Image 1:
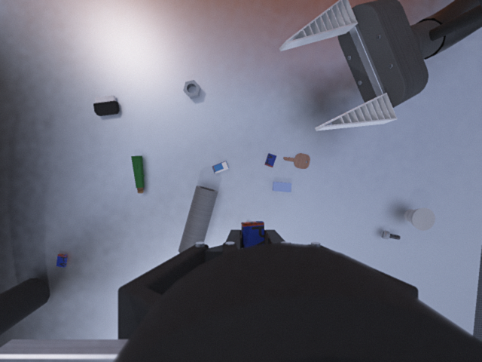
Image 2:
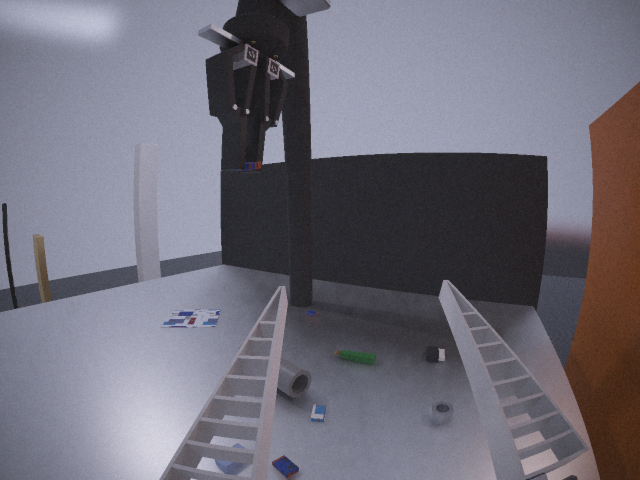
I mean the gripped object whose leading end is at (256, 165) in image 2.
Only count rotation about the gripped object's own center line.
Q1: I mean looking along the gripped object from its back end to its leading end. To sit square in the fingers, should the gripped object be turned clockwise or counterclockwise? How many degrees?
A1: counterclockwise, 14 degrees

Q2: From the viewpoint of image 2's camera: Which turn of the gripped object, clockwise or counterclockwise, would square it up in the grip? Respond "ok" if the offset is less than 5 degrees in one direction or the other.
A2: clockwise

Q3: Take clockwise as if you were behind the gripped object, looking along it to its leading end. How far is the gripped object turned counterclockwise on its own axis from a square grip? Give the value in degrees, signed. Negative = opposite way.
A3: -14
